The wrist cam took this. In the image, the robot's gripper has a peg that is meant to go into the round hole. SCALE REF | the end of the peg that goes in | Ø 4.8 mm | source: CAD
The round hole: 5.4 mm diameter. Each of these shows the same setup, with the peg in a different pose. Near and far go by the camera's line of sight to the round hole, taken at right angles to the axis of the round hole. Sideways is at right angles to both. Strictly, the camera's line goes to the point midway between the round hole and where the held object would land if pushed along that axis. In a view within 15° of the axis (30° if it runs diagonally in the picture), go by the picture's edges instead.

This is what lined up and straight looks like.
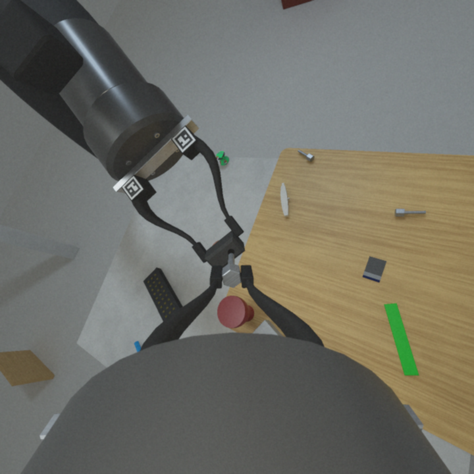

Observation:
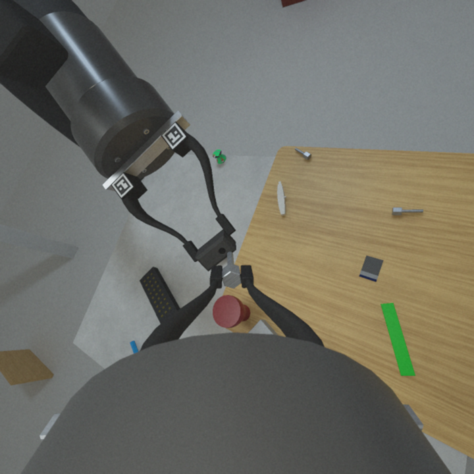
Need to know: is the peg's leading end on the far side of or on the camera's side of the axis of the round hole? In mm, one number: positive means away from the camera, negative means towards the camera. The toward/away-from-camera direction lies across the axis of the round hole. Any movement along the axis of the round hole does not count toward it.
0.6

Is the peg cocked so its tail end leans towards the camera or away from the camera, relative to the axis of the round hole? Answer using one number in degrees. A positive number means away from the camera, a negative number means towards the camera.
3

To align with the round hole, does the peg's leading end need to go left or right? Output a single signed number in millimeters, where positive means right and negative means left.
-6.3

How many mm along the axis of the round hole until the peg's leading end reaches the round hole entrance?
4.3 mm

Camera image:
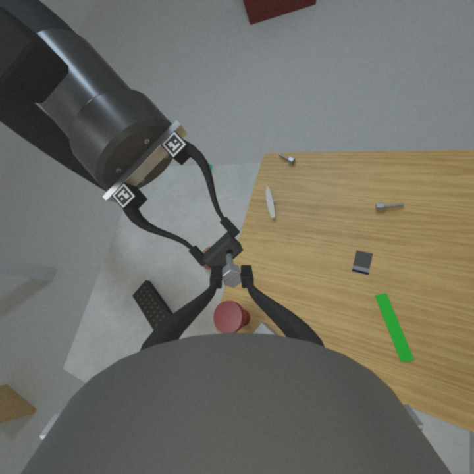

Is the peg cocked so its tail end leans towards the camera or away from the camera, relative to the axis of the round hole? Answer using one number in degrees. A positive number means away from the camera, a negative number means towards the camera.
1

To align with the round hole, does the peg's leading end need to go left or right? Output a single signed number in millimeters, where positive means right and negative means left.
1.3

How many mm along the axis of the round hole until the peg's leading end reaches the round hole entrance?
7.7 mm

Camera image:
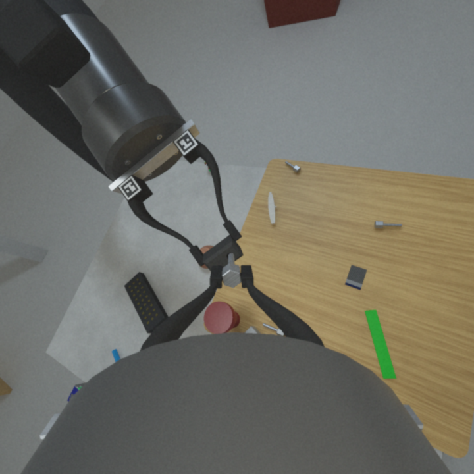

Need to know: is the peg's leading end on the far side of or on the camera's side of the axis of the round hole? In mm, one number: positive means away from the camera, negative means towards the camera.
-3.4

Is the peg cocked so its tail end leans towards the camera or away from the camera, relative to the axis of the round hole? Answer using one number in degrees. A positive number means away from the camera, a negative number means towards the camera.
1

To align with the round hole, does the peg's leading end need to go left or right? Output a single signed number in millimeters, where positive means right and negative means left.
-1.0

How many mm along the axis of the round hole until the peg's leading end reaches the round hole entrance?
8.4 mm

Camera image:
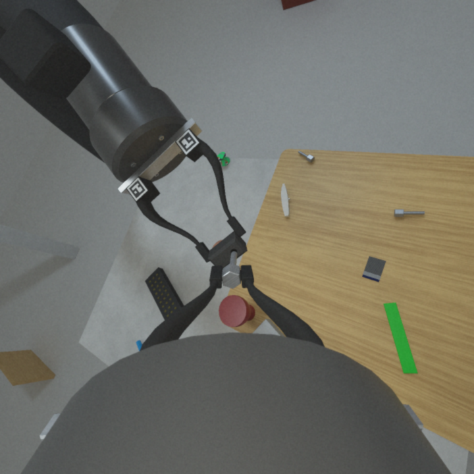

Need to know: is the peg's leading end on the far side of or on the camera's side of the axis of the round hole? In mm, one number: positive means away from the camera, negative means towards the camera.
-3.2

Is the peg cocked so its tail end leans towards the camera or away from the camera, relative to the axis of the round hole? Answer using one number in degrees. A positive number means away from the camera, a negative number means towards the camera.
4

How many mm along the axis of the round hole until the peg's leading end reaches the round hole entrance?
11.9 mm

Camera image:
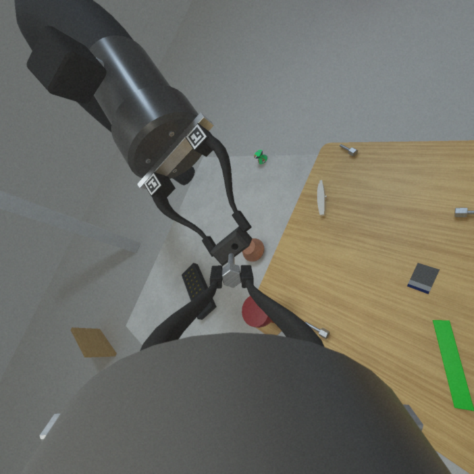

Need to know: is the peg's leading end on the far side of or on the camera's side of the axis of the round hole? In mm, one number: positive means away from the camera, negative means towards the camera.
4.5

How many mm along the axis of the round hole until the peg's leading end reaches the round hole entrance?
8.6 mm

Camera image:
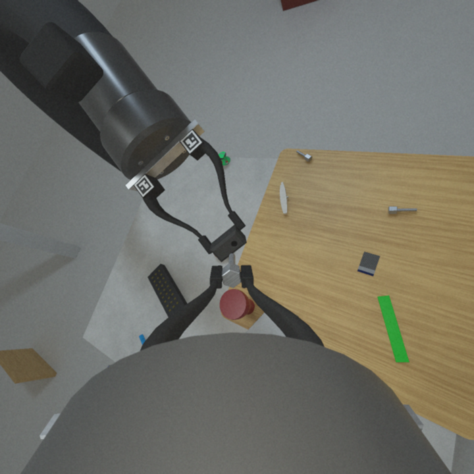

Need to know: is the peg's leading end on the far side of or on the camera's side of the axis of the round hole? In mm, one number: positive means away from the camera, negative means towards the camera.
-0.4

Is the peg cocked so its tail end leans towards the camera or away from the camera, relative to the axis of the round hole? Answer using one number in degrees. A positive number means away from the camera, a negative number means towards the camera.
0

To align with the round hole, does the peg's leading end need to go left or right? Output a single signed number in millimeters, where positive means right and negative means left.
2.2

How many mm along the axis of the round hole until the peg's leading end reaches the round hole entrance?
Hard to tell from this far: about 11 to 33 mm. A closer look would help.
